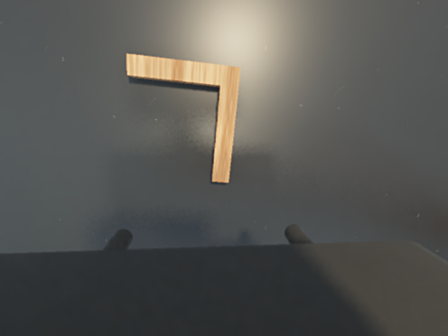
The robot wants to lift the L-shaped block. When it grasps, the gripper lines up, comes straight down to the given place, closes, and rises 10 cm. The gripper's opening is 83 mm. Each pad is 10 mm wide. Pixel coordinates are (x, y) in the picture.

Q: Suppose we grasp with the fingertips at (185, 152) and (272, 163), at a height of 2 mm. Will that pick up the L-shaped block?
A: Yes
